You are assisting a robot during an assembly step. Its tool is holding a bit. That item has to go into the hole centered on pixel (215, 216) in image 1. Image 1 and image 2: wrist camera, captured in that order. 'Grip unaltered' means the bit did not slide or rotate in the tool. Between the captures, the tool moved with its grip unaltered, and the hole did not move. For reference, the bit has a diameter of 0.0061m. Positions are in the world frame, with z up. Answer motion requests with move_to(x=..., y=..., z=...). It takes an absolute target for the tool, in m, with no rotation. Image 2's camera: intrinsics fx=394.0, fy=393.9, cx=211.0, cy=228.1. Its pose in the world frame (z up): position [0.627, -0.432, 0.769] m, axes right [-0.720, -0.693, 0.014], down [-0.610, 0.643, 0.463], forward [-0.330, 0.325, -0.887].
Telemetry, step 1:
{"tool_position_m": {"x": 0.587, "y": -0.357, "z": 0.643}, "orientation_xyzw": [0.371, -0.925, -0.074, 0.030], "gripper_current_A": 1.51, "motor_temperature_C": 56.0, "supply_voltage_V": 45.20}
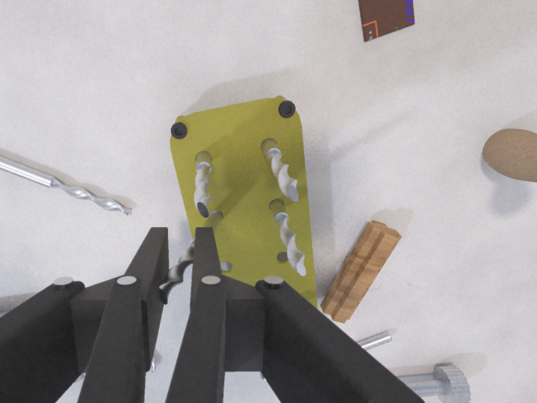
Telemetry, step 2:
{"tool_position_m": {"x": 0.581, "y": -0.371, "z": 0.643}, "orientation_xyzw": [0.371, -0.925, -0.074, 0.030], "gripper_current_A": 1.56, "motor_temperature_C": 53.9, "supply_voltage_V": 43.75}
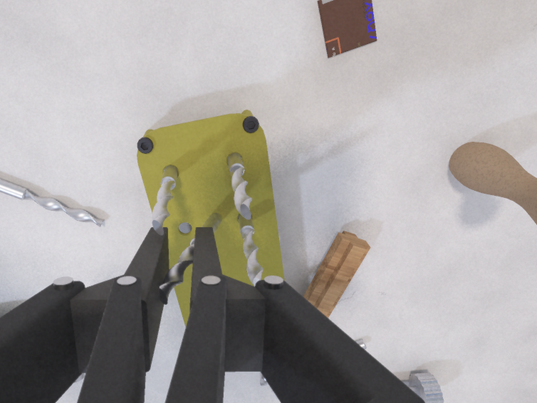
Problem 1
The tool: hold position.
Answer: move_to(x=0.581, y=-0.371, z=0.643)
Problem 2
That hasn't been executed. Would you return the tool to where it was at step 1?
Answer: move_to(x=0.587, y=-0.357, z=0.643)
